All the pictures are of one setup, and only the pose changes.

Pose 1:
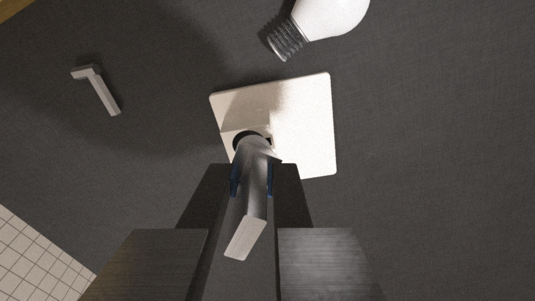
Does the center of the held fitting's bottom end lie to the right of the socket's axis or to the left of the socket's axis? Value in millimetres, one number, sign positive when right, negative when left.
3.2
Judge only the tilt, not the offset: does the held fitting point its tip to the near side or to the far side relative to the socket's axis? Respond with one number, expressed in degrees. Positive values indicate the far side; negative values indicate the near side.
4
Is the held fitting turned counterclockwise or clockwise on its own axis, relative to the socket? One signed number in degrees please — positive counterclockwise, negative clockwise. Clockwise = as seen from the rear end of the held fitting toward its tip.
-35
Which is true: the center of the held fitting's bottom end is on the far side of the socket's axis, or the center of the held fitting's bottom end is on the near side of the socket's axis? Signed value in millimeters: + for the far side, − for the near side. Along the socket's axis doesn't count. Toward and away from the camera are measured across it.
-2.5

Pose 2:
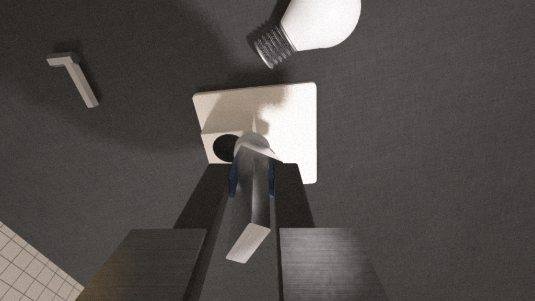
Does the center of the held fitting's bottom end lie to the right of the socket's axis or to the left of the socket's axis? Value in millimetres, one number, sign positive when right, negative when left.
13.5
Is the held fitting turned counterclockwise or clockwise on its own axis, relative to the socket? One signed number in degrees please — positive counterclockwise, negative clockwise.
-33
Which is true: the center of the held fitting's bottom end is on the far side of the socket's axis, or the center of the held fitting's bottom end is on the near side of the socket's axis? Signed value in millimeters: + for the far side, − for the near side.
-7.3

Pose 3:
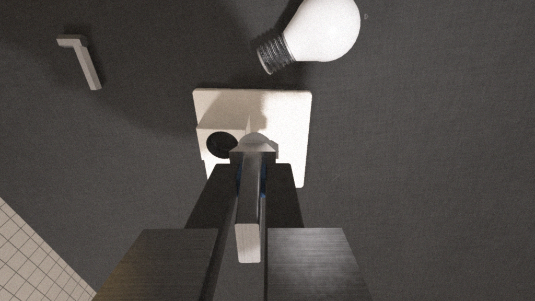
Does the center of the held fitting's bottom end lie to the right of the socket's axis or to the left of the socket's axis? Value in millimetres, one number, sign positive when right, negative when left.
19.6
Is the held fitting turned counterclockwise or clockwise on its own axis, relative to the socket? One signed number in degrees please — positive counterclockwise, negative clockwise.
0
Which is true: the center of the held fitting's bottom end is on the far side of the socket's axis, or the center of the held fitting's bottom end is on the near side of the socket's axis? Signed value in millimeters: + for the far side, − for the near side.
-12.9
